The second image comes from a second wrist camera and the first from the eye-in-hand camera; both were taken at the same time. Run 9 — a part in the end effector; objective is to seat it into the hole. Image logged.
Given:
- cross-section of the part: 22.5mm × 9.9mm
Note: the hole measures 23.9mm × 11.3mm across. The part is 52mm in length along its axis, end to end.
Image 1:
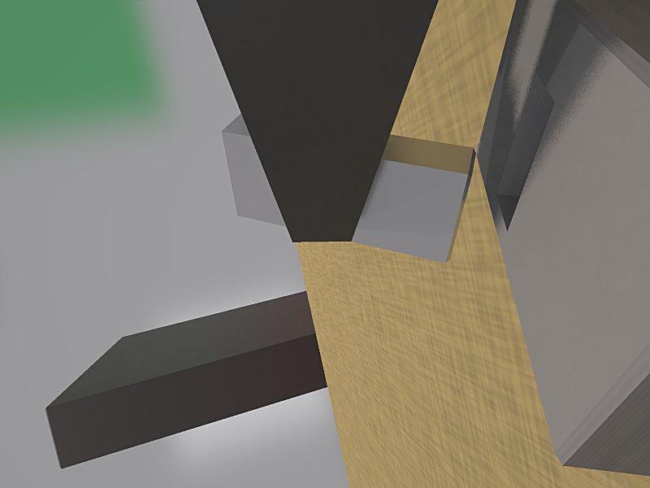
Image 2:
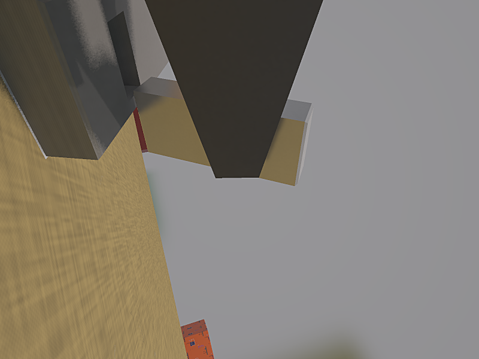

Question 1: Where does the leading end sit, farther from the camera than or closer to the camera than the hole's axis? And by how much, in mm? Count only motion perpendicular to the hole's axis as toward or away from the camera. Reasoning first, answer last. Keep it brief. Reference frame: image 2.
Image 2: leading end at (147, 115), hole at (126, 58)
Image 1: leading end at (462, 208), hole at (520, 156)
Let g be the gap along the axis, d the offset away from image 2's camera, and s the offset downward in image 2
s ≈ 17.1 mm
In image 2 it looks 5.4 mm out along the axis: 0.91 g + 0.42 d - 0.04 s = 5.4
In image 1 it looks 11.1 mm across the axis (down is positive): 0.84 d + 0.54 s = 11.1
Solving: g = 5.7 mm, d = 2.2 mm
Final answer: Farther, 2.2 mm
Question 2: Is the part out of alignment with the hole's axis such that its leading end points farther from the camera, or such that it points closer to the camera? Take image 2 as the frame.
Farther
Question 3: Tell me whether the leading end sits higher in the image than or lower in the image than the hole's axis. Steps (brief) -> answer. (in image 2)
Leading end at (147, 115), hole at (126, 58)
Gap along the axis ≈ 5.6 mm
Pushed straight in, it lands at (131, 114)
Its miss has a component of 56.0 px down in the image
Scale that way ≈ 3.26 px/mm
Offset = 56.0 / 3.26 = 17.2 mm
Final answer: Lower
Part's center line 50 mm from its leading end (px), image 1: (244, 166)
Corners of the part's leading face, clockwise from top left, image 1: (476, 153), (471, 176), (450, 259), (455, 234)
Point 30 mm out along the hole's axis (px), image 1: (343, 146)
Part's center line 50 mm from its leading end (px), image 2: (298, 145)
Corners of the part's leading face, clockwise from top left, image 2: (133, 91), (148, 79), (160, 135), (147, 148)
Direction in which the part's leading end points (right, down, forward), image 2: [-0.94, -0.22, 0.25]
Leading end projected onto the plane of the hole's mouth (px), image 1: (490, 210)
